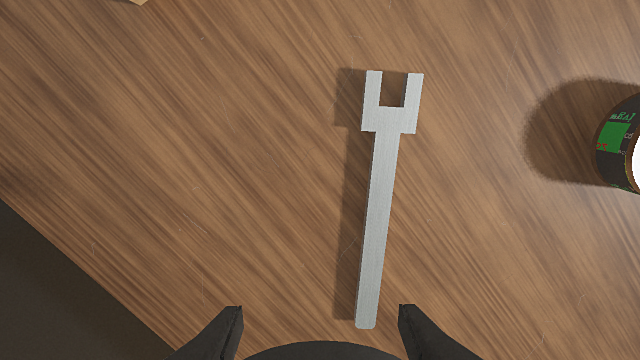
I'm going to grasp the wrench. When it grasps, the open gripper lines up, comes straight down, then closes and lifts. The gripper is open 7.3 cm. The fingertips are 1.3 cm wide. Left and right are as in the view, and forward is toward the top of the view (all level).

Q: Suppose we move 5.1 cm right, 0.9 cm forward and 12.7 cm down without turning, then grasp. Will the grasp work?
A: Yes.

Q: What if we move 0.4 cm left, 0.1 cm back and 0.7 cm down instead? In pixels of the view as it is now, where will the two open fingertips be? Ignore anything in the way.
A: (239, 307) and (387, 306)

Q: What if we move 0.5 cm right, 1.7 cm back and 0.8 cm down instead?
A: (260, 331) and (402, 330)
